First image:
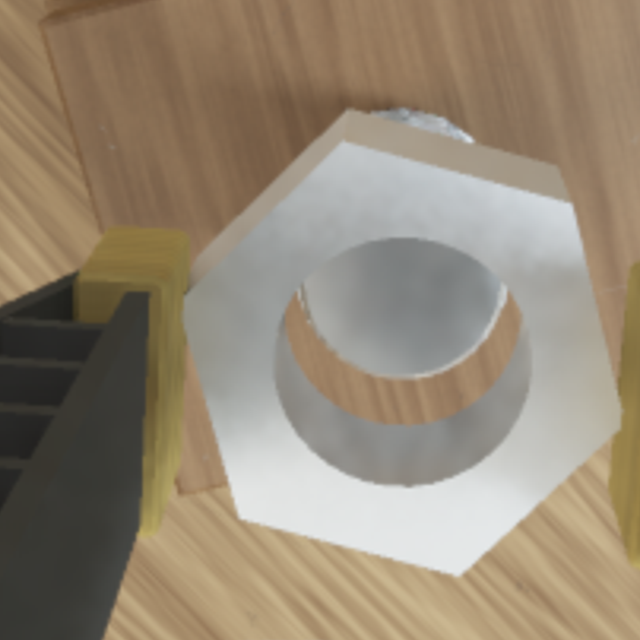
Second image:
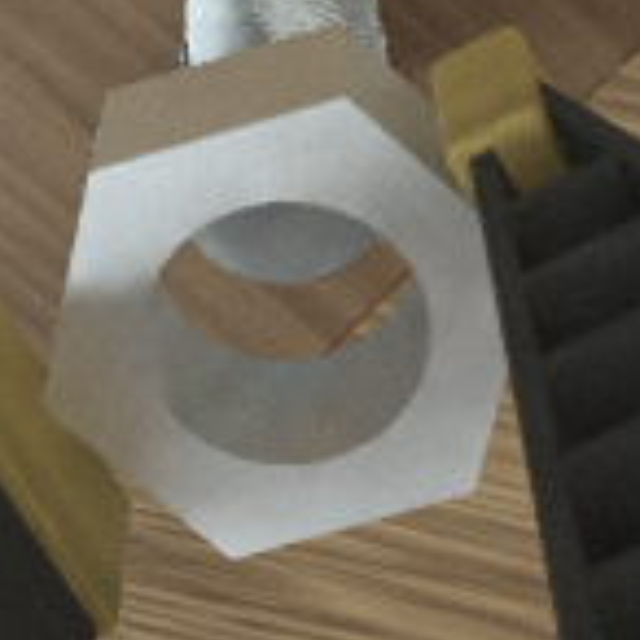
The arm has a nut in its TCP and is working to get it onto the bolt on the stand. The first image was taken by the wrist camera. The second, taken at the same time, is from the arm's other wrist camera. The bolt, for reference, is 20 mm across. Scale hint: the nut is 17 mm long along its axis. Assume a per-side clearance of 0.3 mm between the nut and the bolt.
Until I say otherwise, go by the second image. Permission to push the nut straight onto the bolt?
Yes. It's lined up and straight, so slide it straight on.
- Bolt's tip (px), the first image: (402, 281)
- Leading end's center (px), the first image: (402, 312)
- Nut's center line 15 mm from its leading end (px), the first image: (402, 357)
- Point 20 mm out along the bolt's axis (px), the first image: (402, 336)
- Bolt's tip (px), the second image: (285, 182)
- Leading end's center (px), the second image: (285, 241)
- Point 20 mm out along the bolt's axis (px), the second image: (286, 282)
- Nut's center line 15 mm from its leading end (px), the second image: (286, 324)
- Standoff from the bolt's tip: 12.0 mm
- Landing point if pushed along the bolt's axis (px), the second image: (285, 183)
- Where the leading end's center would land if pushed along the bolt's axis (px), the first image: (402, 280)

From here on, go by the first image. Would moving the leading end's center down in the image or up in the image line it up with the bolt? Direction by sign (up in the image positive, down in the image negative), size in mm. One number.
-0.1
